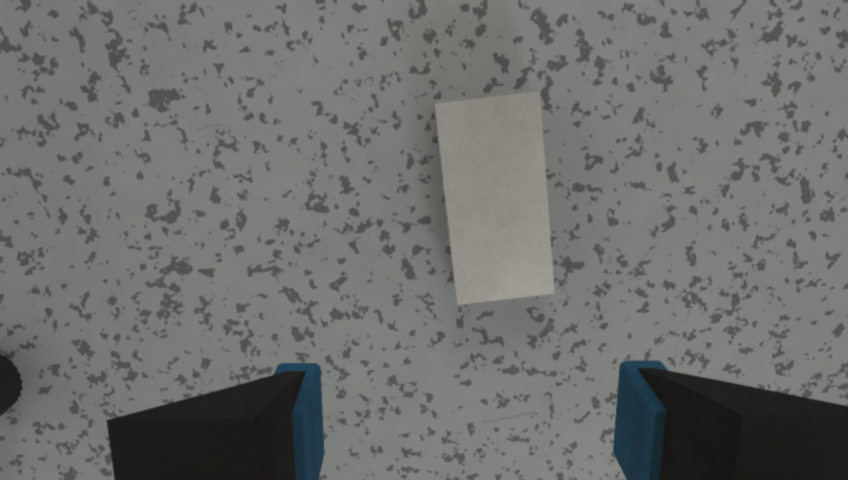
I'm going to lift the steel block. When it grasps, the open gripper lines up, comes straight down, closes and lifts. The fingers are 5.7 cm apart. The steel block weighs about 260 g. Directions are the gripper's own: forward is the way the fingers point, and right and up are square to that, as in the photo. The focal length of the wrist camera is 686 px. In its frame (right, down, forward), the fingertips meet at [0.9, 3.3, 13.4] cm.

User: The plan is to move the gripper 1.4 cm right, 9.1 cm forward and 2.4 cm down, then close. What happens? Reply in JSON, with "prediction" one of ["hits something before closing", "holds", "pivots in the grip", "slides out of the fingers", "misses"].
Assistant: {"prediction": "misses"}

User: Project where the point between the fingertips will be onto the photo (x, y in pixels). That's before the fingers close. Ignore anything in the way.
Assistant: [488, 336]

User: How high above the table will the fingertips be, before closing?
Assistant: 1.0 cm
